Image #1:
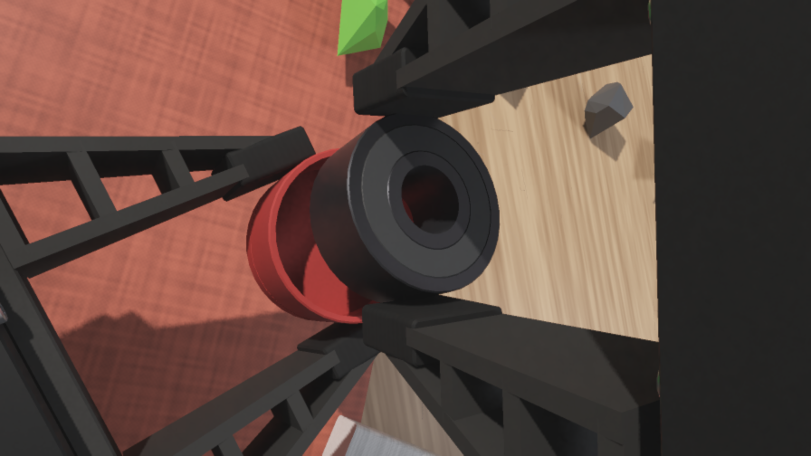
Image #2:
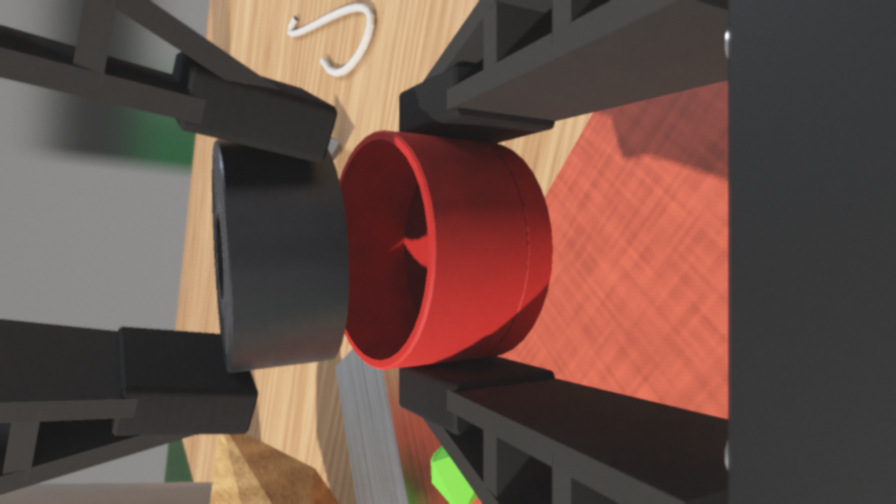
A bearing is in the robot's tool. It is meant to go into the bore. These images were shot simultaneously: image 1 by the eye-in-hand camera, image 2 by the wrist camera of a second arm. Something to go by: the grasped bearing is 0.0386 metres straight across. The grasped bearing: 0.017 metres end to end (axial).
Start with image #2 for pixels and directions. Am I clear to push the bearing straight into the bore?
No. Swing the bearing's tail end 2.9° up in the image and 8.8° toward the camera, pivoting on its leading end. Move the bearing 5.0 mm toward the camera. Then slide it straight in.
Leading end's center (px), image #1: (387, 219)
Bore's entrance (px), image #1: (356, 233)
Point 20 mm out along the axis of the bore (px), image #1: (394, 222)
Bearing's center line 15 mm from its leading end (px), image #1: (425, 201)
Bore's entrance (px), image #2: (372, 249)
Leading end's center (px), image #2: (321, 251)
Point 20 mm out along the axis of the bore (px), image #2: (259, 249)
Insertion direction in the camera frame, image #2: [0.85, 0.00, 0.53]
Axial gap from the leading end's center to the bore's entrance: 7.7 mm
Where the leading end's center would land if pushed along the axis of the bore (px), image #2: (360, 251)
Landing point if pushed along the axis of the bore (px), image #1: (373, 224)
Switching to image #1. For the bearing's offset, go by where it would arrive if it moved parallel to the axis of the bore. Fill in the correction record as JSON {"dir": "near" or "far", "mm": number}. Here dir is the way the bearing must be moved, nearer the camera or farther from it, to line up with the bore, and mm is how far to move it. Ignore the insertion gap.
{"dir": "near", "mm": 4.9}
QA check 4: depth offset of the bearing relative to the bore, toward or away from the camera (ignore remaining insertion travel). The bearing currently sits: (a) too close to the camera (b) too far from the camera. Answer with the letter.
b
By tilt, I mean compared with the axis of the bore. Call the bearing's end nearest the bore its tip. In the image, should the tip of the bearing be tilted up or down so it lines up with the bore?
up
